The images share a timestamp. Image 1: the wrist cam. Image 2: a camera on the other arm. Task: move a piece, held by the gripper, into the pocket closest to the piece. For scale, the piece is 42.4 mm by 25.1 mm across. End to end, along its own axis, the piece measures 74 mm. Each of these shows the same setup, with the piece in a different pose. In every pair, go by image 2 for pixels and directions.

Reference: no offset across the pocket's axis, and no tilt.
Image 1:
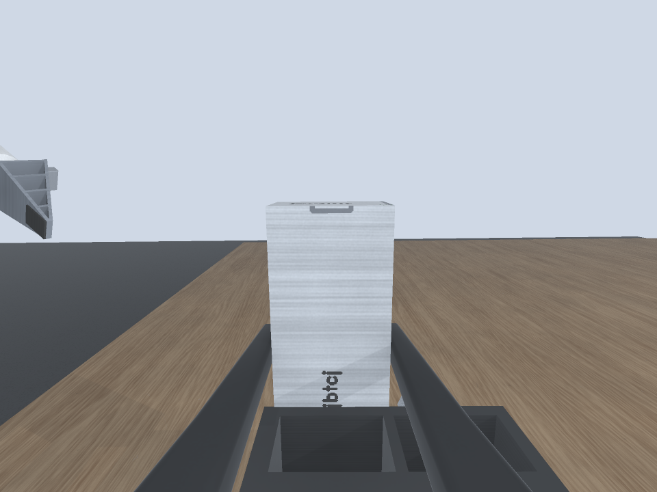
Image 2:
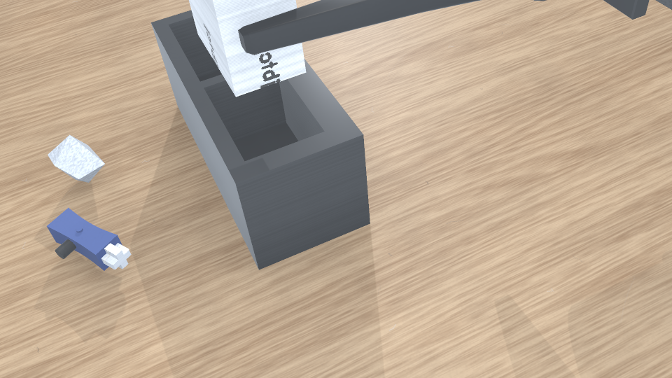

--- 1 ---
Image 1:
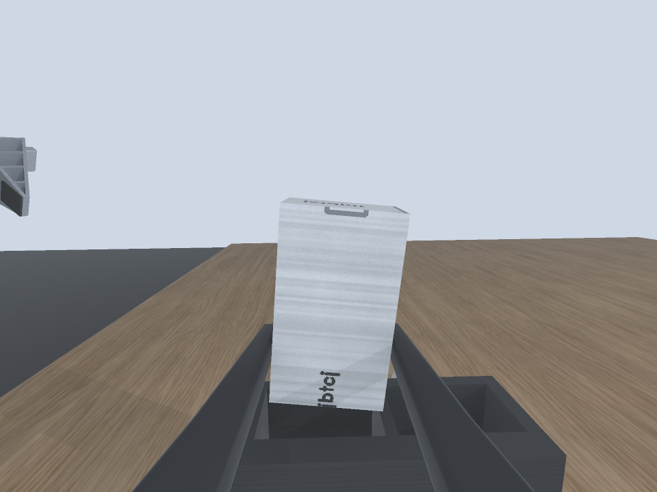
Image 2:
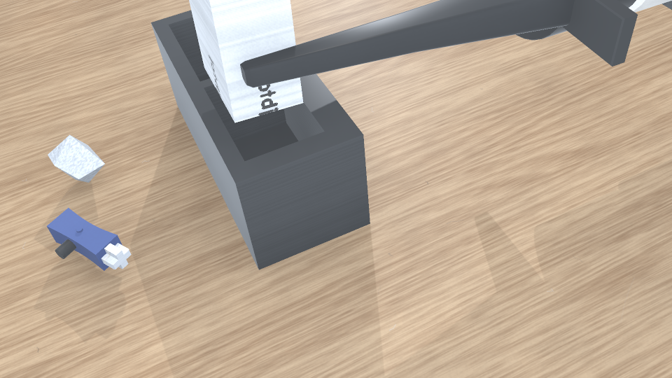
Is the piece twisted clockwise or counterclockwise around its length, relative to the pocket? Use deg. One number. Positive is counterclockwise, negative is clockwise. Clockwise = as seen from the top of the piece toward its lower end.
-2
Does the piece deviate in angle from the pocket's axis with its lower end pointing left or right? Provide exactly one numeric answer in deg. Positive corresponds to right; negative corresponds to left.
-2
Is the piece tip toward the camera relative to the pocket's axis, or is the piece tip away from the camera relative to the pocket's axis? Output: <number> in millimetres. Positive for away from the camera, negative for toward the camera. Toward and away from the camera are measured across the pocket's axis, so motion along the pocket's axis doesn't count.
2.4
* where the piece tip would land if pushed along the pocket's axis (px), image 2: [256, 105]
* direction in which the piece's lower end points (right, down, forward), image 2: [0.08, 0.76, 0.64]

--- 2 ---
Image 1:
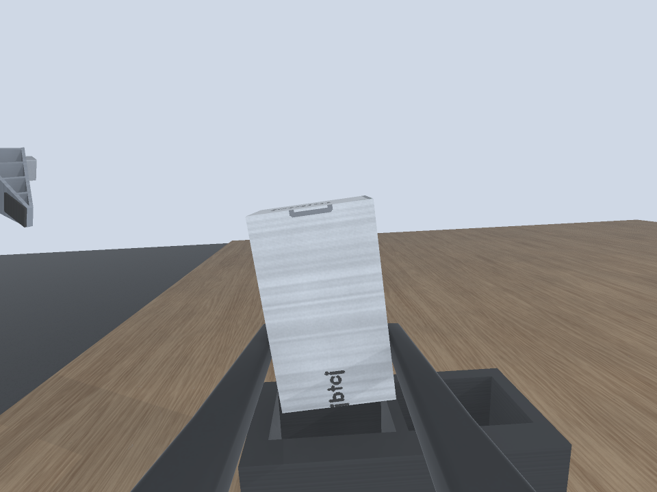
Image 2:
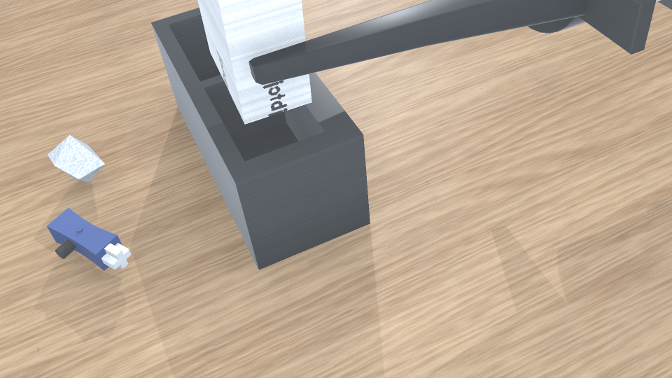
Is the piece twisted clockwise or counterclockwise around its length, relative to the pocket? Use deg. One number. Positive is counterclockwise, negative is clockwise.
-2
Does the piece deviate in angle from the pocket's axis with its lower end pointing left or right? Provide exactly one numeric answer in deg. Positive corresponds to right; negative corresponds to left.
-1
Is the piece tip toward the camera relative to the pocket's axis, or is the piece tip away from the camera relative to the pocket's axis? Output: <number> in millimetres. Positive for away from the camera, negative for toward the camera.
3.8
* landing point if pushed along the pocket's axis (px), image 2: [264, 101]
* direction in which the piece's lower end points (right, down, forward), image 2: [0.05, 0.63, 0.78]
